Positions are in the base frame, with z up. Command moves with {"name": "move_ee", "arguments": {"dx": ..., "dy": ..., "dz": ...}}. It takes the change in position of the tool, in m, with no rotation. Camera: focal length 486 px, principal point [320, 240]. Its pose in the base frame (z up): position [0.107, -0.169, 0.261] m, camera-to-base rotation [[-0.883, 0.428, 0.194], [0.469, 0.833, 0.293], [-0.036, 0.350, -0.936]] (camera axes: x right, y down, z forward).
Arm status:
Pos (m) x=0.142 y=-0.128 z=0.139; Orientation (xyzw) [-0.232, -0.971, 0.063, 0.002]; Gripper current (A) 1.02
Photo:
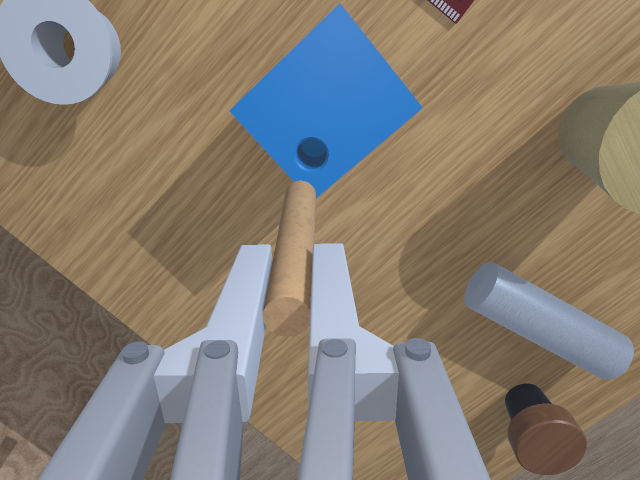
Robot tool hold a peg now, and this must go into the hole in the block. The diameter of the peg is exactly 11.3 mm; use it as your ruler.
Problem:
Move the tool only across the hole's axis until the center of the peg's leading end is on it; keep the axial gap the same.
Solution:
{"name": "move_ee", "arguments": {"dx": -0.006, "dy": -0.007, "dz": 0.000}}
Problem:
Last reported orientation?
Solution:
[-0.232, -0.971, 0.063, 0.002]
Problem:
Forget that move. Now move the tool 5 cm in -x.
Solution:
{"name": "move_ee", "arguments": {"dx": -0.050, "dy": 0.000, "dz": 0.000}}
